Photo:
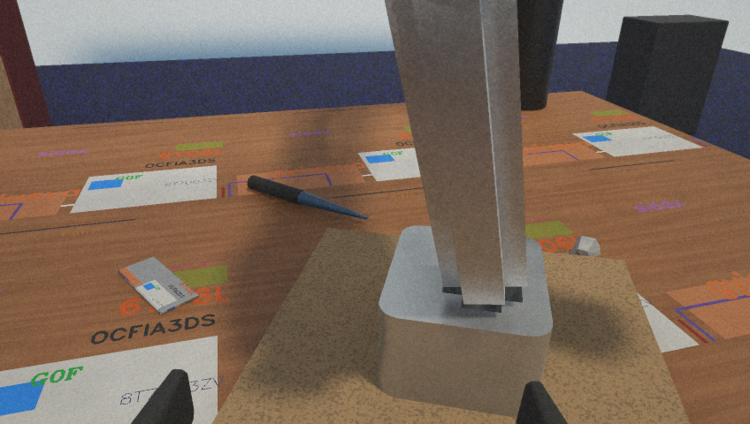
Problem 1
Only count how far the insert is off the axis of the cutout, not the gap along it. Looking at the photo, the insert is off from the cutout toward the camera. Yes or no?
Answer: Yes

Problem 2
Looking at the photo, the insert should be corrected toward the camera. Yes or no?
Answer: No

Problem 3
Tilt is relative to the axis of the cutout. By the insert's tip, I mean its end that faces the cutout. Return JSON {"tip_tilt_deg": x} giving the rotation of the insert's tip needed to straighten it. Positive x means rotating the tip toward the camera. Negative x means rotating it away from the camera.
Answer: {"tip_tilt_deg": 18}

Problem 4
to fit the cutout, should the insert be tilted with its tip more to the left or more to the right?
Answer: left

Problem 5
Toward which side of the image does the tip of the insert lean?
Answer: Right
